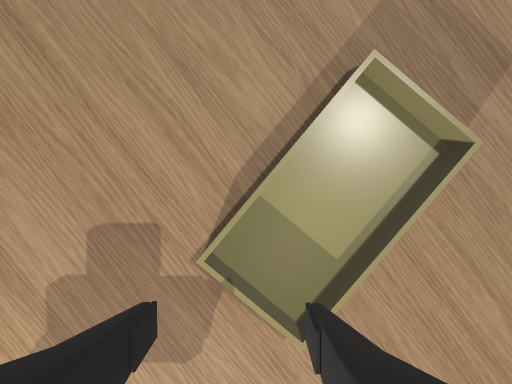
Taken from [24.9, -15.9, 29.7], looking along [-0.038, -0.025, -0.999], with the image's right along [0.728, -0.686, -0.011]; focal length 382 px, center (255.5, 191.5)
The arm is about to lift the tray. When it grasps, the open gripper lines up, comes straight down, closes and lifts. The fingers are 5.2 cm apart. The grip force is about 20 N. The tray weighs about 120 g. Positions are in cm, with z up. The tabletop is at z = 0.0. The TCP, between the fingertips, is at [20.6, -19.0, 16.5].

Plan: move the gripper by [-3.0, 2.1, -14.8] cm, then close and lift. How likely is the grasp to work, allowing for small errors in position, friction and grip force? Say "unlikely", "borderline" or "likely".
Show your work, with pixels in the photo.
Open fingertips: [162, 250] and [232, 251]
Their height above the table: 1.7 cm
Way in: clear.
The fingers overlap it by 2.1 cm from their tips.
Width at the pads: 1.1 cm
Once gripped, the pads press on it about 20° from head-on.
Weight: about 120 g
Center of mass: [331, 200], 9.9 cm horizontally from the middle of where it's gripped
The pads can hold that.
Answer: likely
